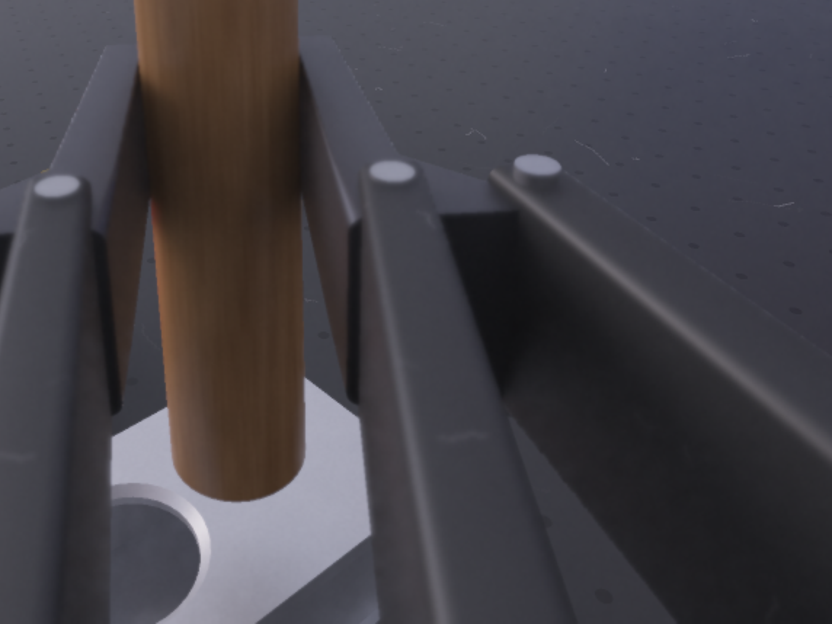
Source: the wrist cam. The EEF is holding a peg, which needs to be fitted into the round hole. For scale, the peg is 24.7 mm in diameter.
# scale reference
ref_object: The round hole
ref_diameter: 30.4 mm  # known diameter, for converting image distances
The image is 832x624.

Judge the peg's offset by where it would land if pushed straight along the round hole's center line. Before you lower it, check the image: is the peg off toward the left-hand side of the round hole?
No
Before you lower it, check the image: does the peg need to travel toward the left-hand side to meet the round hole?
Yes
